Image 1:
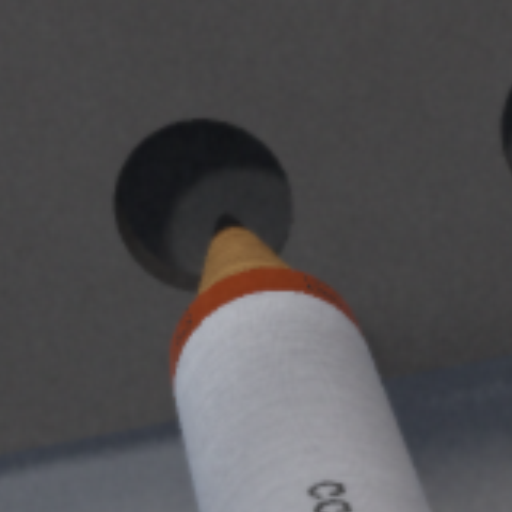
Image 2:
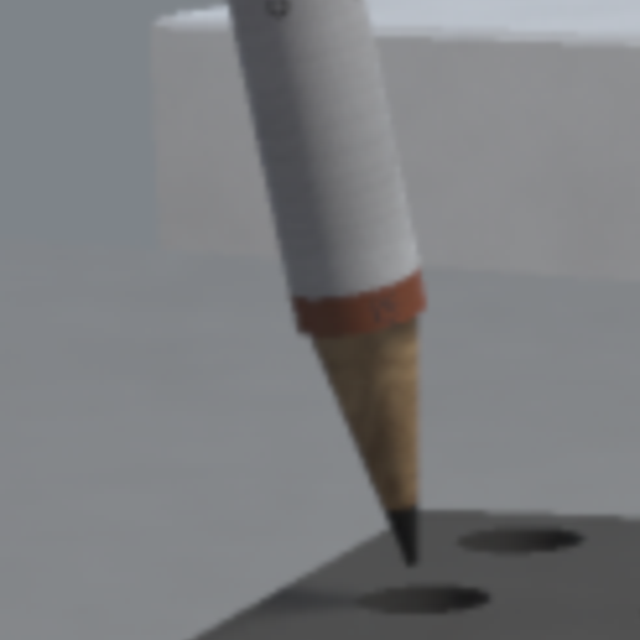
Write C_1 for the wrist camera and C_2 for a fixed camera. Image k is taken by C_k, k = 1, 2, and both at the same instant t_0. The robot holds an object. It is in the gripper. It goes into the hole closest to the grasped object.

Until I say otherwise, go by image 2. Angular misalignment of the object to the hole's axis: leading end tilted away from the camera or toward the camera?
Away
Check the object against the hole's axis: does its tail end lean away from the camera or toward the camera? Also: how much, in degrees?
Toward, 5.6°
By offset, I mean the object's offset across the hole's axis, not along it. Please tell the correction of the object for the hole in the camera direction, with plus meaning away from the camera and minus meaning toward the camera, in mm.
+2 mm
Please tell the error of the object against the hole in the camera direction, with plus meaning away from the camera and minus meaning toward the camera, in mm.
-2 mm
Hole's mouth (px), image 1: (203, 207)
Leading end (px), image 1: (225, 221)
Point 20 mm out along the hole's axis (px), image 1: (187, 267)
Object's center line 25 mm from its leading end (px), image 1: (256, 323)
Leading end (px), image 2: (412, 564)
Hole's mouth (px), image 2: (424, 599)
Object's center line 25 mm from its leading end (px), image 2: (374, 376)
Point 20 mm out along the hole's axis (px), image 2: (419, 444)
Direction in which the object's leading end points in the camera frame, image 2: [0.17, 0.94, 0.30]
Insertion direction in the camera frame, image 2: [0.02, 0.98, 0.19]
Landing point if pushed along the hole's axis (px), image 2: (414, 603)
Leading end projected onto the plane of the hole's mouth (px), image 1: (229, 206)
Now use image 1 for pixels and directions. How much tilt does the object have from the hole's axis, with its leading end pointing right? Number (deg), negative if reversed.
-10.6
